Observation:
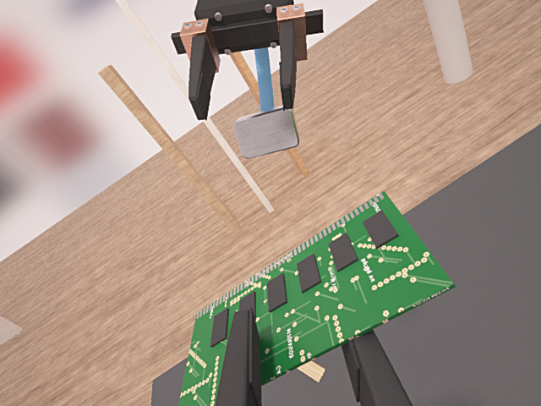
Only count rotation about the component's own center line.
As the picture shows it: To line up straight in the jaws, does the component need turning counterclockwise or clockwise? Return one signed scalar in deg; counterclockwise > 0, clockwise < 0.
-31.5
